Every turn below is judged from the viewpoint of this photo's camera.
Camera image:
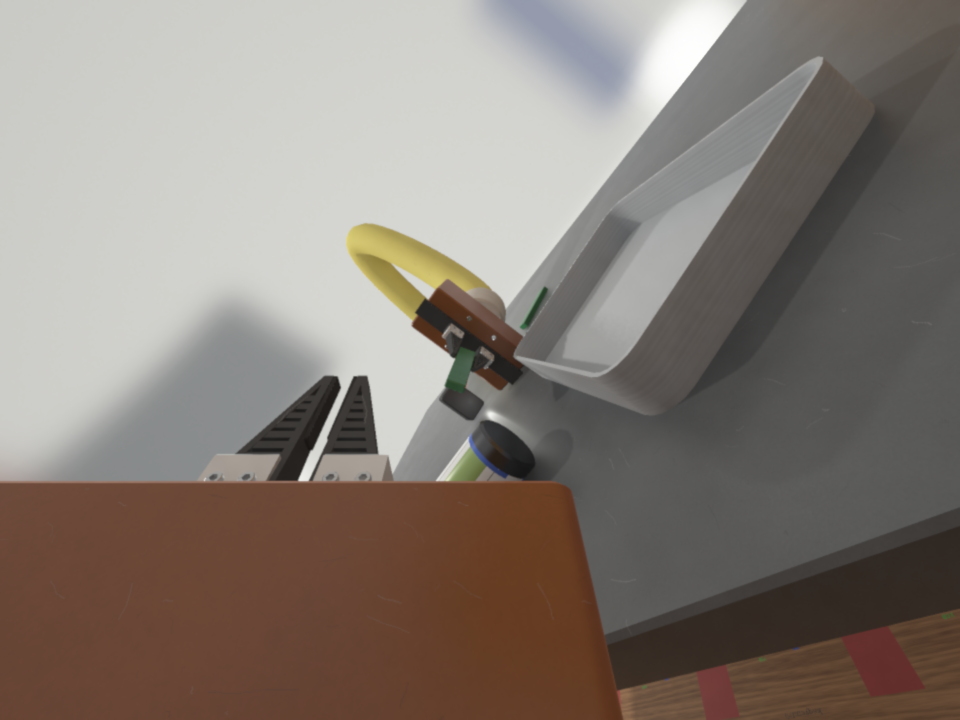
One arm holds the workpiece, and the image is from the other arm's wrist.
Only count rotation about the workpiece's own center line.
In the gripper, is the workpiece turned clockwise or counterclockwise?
counterclockwise
